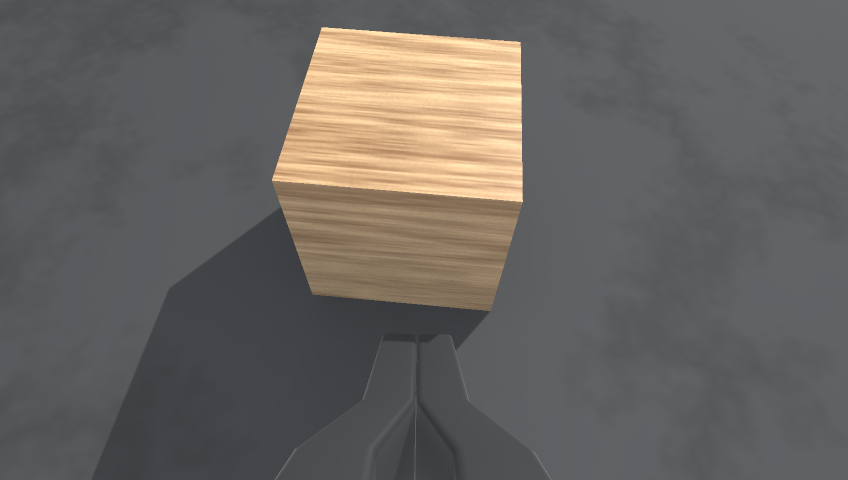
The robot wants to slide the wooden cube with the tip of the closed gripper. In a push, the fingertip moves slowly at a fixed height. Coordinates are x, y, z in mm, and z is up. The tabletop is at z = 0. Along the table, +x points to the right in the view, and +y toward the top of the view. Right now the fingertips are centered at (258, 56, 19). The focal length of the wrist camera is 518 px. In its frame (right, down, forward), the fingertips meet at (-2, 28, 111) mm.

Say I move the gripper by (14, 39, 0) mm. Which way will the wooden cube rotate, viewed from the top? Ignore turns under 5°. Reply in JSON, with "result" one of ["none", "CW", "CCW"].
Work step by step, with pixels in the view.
The push goes from (416, 371) to (471, 221).
In the view, it goes mostly up.
The center of mass is at (410, 175). Projected to the push's height, it's at (410, 189).
The push's line passes right of the center of mass.
Pushing up, right of the center of mass, turns it counterclockwise.
Answer: {"result": "CCW"}
